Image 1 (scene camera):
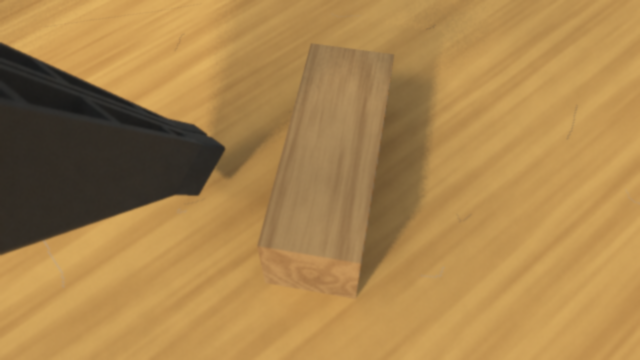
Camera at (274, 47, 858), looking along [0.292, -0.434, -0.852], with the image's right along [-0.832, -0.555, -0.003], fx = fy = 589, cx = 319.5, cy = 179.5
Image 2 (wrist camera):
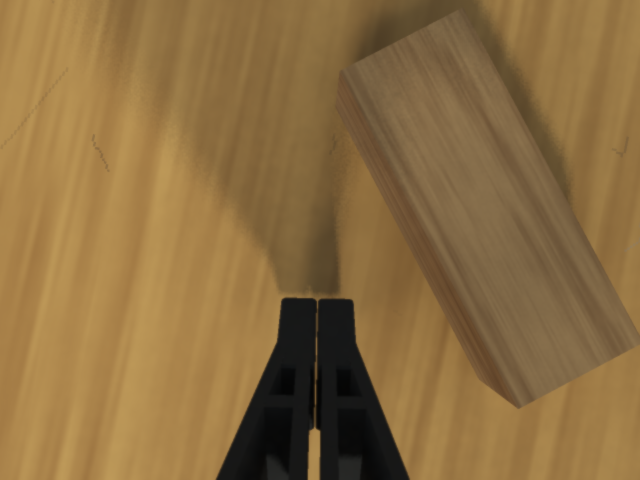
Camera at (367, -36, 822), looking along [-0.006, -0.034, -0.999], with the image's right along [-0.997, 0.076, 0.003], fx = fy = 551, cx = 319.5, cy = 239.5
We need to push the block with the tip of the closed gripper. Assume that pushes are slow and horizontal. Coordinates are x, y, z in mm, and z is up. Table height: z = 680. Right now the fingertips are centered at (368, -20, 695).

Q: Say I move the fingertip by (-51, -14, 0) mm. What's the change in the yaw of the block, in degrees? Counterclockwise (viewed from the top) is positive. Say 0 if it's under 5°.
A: 40
